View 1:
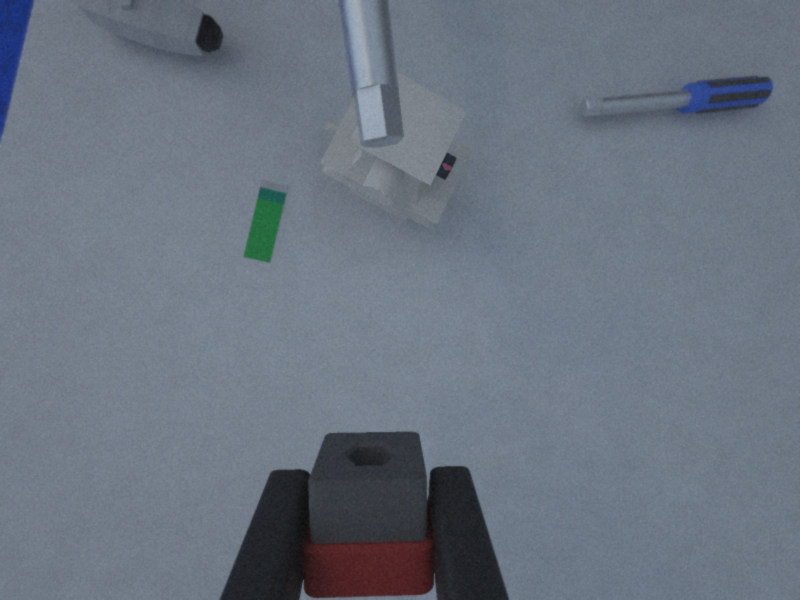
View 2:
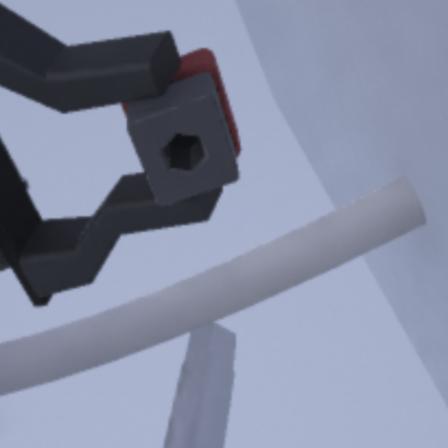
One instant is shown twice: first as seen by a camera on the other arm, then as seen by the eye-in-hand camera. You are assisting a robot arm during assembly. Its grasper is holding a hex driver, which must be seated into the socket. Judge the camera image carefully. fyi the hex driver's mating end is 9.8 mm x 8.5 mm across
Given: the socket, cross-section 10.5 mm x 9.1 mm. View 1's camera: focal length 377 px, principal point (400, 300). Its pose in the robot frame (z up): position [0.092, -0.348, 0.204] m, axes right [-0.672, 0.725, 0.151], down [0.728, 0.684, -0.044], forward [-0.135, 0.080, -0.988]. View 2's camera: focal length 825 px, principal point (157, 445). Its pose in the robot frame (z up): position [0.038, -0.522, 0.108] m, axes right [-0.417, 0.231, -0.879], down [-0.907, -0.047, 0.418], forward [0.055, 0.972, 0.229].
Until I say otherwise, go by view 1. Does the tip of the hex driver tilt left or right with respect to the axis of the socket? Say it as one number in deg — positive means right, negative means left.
8

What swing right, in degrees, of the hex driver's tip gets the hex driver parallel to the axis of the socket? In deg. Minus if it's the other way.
-8

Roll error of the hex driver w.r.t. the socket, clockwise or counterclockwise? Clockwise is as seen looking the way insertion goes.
clockwise

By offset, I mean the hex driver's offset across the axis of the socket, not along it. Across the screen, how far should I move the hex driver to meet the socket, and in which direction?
3 mm to the left

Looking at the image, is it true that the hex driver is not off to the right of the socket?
No

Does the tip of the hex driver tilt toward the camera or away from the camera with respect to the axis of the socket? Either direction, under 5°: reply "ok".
away

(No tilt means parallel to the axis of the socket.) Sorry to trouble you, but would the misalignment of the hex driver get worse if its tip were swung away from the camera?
Yes
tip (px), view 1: (382, 143)
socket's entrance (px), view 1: (370, 453)
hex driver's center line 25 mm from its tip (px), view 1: (364, 9)
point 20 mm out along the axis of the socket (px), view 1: (369, 365)
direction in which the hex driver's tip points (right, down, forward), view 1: [0.13, 0.96, 0.23]
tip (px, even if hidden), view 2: (213, 341)
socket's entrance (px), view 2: (184, 154)
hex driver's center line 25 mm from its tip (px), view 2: (197, 427)
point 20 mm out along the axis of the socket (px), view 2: (188, 197)
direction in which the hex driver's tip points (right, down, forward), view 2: [0.16, -0.67, 0.73]
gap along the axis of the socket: 0.068 m
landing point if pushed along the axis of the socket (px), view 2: (196, 163)
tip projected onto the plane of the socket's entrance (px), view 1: (384, 448)

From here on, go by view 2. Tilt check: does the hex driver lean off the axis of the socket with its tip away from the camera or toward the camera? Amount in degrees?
away, 6°

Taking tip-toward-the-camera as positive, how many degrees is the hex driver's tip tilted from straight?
-6 degrees
